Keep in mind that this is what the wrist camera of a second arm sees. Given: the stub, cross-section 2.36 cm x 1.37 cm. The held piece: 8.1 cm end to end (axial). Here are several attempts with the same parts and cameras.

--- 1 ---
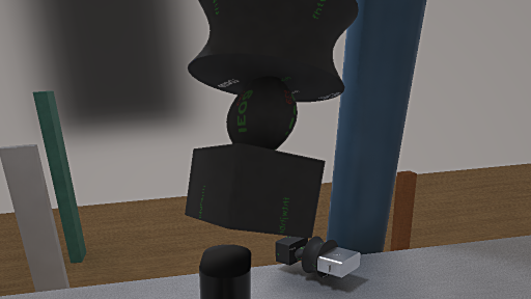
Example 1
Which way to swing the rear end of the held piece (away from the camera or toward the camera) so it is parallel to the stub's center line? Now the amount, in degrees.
toward, 15 degrees

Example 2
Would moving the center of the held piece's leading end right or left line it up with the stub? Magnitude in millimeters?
left, 5 mm

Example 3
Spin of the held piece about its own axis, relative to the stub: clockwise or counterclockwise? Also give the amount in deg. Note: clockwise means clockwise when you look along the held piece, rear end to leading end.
counterclockwise, 26 degrees

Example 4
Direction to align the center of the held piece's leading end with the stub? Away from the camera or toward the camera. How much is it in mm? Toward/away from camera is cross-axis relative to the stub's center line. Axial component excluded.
toward, 1 mm
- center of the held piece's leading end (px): (243, 225)

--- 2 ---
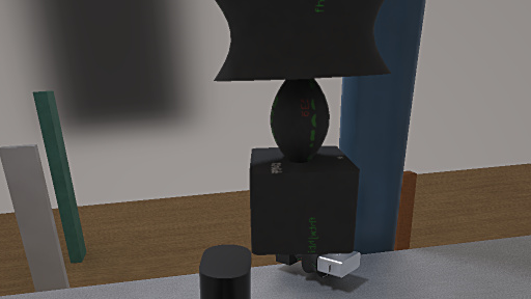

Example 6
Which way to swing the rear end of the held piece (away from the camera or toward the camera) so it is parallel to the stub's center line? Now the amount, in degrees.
0 degrees

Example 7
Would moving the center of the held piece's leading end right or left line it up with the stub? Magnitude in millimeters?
left, 19 mm

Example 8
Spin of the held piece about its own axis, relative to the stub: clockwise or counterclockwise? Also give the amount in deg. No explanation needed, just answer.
0 degrees

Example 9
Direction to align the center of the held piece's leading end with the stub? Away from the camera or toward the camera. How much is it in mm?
0 mm
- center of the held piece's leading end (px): (297, 230)

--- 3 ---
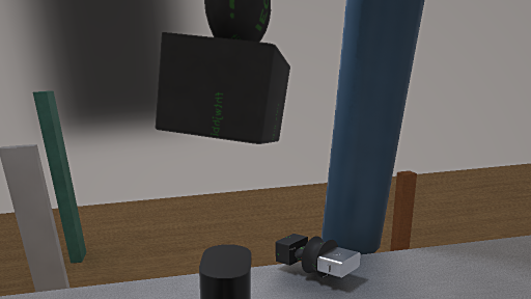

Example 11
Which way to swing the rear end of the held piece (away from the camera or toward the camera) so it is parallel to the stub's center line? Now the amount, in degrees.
toward, 5 degrees

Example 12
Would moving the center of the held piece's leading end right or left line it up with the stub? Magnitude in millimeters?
0 mm

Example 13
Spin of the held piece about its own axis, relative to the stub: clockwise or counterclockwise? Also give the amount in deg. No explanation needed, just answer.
clockwise, 10 degrees

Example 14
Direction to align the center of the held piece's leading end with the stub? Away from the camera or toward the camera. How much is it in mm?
0 mm
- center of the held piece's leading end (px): (224, 136)

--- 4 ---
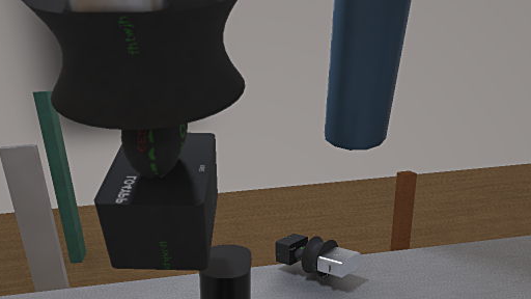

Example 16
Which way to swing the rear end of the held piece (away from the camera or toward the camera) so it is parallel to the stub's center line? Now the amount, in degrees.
away, 19 degrees

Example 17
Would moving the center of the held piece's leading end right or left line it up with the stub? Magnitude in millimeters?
right, 15 mm

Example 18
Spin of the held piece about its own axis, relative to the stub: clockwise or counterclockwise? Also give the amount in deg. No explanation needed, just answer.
0 degrees
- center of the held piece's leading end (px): (169, 227)

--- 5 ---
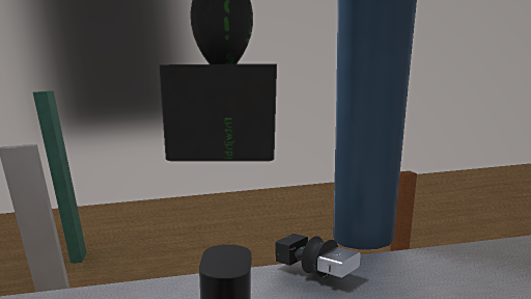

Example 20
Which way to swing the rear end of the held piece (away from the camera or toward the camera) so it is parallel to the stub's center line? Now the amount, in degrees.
0 degrees

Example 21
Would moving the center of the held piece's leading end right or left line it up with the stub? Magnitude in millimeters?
0 mm

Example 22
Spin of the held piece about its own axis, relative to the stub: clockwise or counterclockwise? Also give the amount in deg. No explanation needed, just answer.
0 degrees

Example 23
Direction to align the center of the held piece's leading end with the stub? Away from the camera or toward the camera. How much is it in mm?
0 mm
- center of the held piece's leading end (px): (224, 148)

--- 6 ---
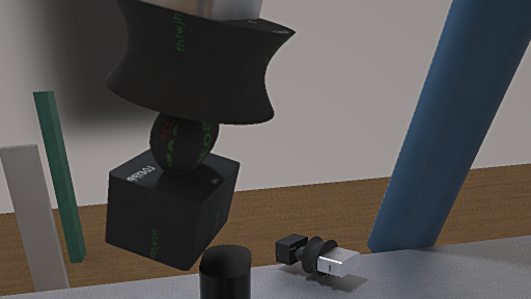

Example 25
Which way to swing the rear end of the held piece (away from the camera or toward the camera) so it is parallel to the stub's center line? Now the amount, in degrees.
away, 11 degrees

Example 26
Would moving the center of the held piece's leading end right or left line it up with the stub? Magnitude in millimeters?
right, 15 mm

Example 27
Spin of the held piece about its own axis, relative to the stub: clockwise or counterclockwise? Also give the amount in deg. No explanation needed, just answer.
clockwise, 14 degrees

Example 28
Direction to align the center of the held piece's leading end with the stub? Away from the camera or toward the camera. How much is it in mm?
toward, 7 mm
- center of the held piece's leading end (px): (171, 230)

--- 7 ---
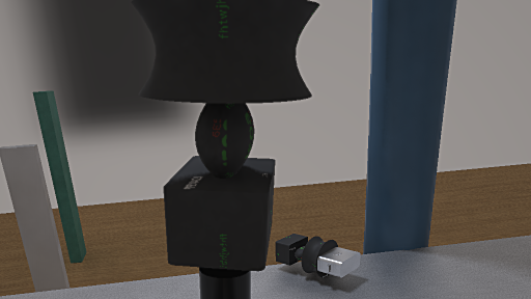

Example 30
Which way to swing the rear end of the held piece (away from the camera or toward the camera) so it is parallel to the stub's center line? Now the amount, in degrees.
away, 3 degrees

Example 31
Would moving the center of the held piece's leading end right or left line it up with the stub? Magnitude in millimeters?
0 mm

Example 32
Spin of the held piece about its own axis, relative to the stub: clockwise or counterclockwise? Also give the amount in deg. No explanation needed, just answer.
clockwise, 5 degrees

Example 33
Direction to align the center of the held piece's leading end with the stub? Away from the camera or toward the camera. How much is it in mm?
0 mm
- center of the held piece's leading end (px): (225, 241)

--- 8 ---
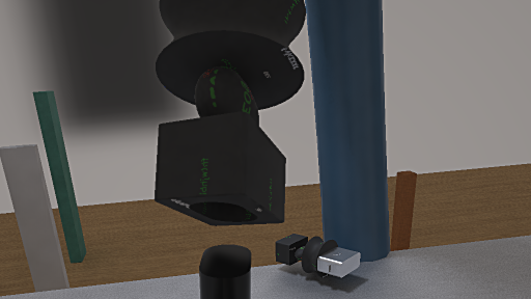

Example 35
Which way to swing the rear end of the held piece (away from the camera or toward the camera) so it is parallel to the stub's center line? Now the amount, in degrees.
toward, 29 degrees

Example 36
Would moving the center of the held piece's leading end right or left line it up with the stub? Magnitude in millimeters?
0 mm

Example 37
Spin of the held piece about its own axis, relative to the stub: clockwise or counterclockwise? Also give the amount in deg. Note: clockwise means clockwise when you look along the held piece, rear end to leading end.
clockwise, 20 degrees

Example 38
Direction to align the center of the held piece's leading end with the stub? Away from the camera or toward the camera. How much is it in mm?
0 mm
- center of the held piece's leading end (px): (224, 212)
